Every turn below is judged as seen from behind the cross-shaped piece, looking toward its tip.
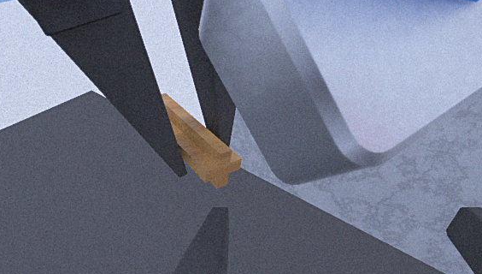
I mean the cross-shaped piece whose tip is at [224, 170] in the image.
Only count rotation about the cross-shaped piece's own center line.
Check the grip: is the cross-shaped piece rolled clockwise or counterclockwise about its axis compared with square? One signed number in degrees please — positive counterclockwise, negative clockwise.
+16.1

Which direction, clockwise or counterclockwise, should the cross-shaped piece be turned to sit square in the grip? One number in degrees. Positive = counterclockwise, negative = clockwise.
-16.1
